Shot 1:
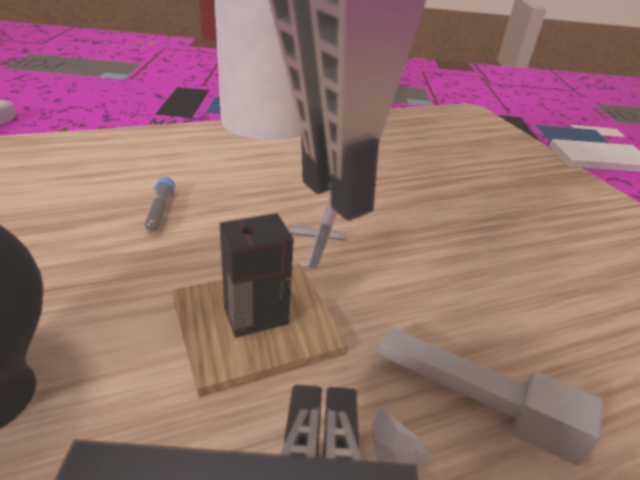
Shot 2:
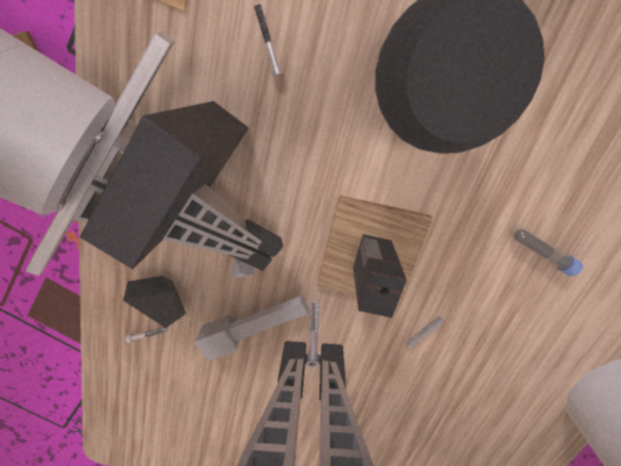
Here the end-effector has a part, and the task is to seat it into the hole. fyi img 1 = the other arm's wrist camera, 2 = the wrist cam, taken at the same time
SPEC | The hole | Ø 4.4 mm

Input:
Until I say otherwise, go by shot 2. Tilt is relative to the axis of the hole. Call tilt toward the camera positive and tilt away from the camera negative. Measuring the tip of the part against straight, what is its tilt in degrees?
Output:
+15.8°

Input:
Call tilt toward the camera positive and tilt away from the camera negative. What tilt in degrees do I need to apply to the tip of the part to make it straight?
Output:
-15.8°

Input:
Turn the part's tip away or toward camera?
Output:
away

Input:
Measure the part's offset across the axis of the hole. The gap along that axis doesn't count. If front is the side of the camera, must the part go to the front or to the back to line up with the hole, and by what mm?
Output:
To the front, 1 mm.

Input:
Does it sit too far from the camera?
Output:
Yes.

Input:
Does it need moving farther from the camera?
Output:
No.

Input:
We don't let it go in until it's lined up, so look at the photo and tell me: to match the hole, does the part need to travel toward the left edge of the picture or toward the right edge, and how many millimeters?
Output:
Toward the right edge, 34 mm

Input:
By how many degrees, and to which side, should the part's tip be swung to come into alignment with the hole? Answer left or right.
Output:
1.8 degrees, left
